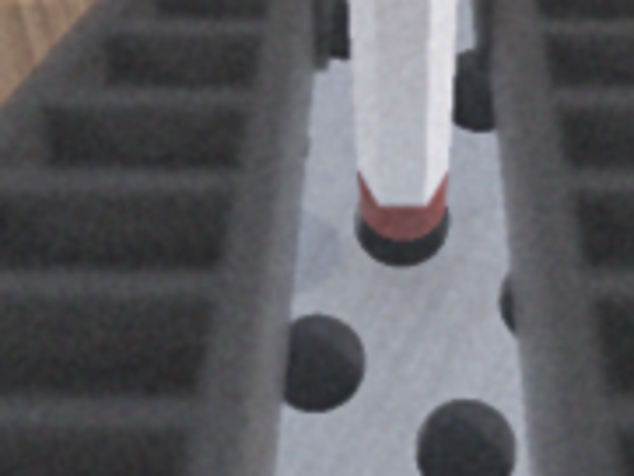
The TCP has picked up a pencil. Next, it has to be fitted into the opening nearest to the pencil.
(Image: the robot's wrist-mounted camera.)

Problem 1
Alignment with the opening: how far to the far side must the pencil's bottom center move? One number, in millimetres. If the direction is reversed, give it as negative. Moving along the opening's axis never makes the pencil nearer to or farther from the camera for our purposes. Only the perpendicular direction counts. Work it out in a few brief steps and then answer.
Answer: Bottom at (402, 201), opening at (401, 221)
Gap along the axis ≈ 7.2 mm
Pushed straight in, it lands at (403, 226)
Its miss has a component of 5.1 px to the near side
Scale that way ≈ 8.65 px/mm
Offset = 5.1 / 8.65 = 0.6 mm
Answer: +0.6

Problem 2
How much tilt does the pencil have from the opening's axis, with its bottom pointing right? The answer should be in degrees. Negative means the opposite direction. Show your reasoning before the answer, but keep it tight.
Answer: Bottom at (402, 201)
30 mm back along its center line: (402, 82)
If it were straight, that would be at (400, 82)
The difference has a component of 2.6 px right
At about 10.53 px/mm, that's 2.6 / 10.53 = 0.2 mm
Its tail end leans asin(0.2 / 30) = 0° that way
Answer: 0
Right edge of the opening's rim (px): (449, 220)
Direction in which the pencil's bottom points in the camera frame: [0.00, 0.55, 0.83]
